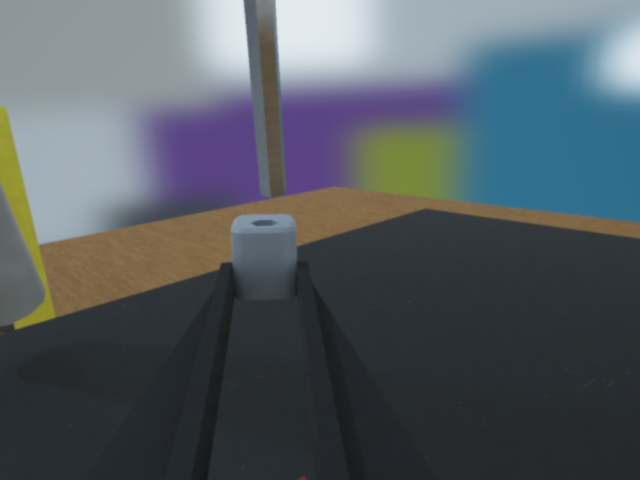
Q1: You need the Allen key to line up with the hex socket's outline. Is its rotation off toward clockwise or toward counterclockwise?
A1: It's off toward counterclockwise.
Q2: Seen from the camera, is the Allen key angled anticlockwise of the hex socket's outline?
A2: Yes
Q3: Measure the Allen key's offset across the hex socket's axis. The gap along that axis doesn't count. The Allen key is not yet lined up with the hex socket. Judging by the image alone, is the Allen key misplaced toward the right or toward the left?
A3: Toward the right
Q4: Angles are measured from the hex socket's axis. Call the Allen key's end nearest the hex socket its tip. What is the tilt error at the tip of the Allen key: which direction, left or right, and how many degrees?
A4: Right, 2.6°
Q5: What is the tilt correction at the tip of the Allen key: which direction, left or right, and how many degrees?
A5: Left, 2.6°
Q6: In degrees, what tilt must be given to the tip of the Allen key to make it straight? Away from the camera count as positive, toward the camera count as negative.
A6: -14.7°
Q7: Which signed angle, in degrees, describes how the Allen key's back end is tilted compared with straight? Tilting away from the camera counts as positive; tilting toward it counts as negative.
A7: -14.7°
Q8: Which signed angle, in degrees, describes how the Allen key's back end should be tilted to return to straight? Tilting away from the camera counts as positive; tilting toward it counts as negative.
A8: +14.7°
